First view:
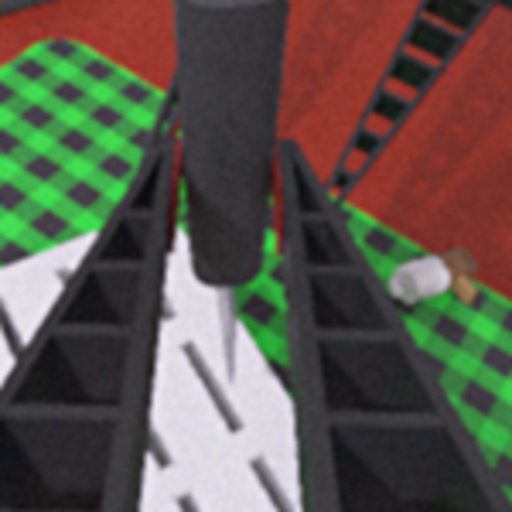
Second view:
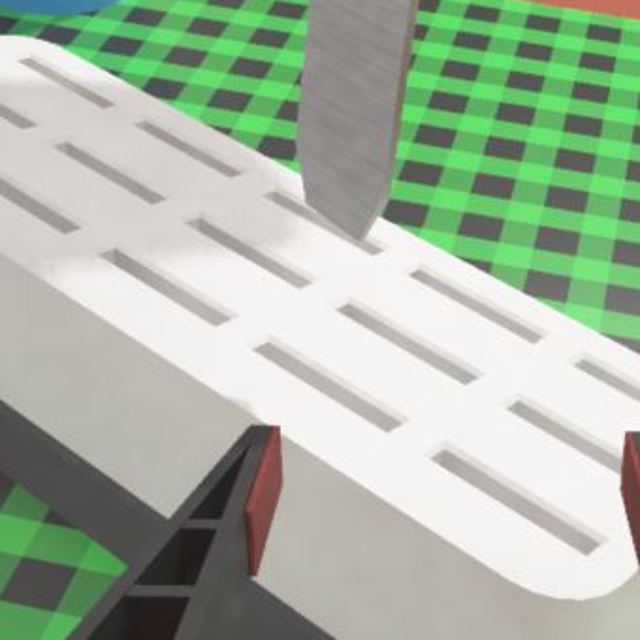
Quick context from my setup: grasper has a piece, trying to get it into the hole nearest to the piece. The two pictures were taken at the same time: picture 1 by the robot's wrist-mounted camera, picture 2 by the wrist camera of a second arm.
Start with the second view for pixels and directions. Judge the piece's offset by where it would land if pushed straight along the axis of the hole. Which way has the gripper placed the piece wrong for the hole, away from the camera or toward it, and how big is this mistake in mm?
Away from the camera, 1.5 mm.
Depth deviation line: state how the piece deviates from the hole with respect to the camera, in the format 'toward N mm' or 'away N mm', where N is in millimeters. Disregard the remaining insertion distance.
away 1.5 mm
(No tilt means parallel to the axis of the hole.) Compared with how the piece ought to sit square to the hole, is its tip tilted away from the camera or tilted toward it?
Toward it
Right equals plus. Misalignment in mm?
-2.3 mm
